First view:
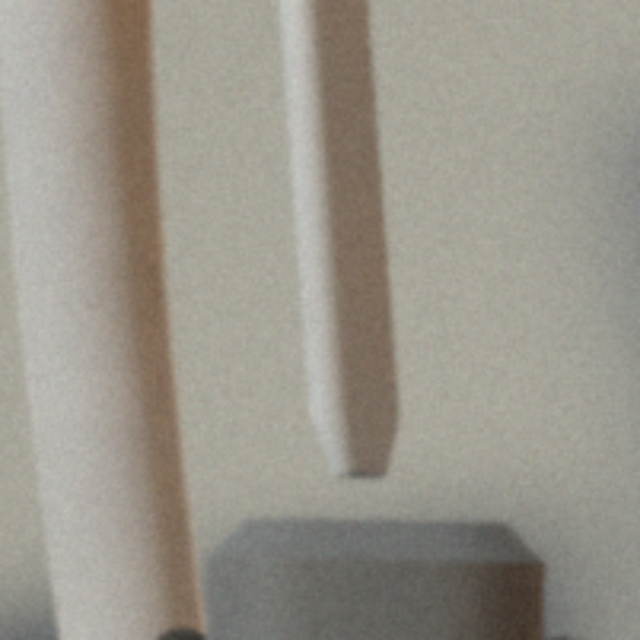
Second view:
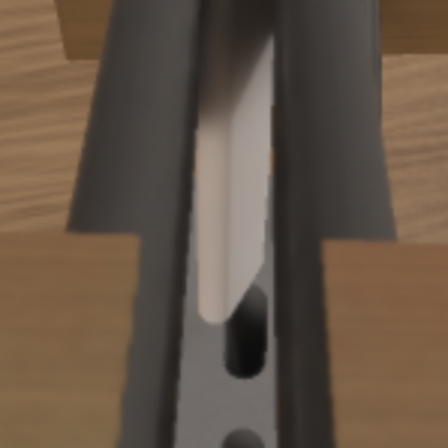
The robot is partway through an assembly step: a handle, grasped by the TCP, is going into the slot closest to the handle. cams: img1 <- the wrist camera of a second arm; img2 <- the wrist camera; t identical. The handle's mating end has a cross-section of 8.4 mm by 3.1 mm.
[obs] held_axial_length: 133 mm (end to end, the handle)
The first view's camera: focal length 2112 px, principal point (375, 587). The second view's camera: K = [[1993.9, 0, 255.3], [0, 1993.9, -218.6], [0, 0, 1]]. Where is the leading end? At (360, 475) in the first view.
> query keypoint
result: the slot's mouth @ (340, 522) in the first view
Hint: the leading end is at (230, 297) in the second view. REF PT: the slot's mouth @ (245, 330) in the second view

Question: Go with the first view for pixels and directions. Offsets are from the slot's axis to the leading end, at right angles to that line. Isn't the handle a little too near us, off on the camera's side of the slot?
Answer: Yes

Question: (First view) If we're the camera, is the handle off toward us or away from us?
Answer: toward us

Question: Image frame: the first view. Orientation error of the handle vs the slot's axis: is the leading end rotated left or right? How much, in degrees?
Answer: right, 6°

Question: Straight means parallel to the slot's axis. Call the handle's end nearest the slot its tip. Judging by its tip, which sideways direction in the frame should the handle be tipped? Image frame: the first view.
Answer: Left

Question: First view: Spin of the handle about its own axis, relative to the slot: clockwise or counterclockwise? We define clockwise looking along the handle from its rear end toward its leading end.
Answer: clockwise

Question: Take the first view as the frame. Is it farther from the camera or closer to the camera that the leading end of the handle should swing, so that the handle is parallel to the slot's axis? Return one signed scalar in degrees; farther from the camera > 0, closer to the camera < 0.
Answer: 4
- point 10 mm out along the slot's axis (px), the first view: (344, 371)
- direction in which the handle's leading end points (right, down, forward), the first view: [0.07, 1.00, -0.05]
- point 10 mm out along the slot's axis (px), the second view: (236, 287)
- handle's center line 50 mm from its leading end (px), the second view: (236, 69)
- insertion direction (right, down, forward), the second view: [0.08, 0.60, 0.79]
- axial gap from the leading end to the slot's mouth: 3.0 mm
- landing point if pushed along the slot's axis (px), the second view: (233, 310)
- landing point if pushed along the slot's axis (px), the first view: (359, 522)

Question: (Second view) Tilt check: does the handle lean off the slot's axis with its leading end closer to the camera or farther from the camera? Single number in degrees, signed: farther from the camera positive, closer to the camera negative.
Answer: 5

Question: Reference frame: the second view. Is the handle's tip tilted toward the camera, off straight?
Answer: No.
